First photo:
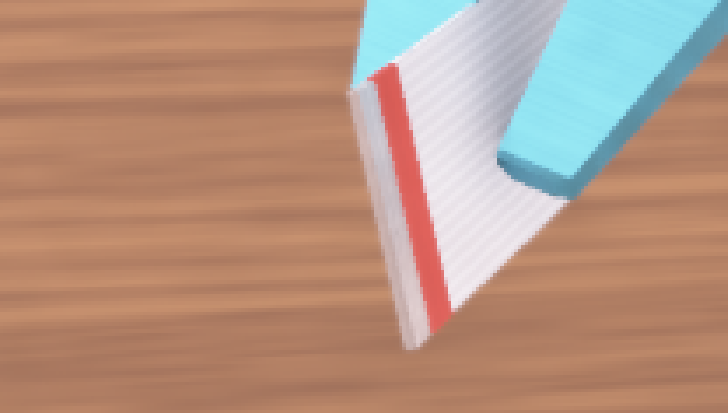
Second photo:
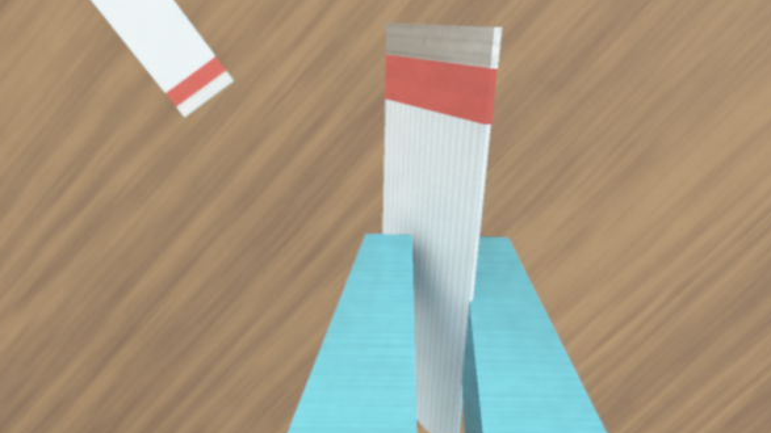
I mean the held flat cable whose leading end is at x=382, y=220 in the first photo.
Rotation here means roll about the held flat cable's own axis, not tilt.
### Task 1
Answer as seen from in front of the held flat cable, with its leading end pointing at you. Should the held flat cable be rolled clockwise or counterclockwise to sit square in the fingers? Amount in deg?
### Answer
Clockwise, 31°
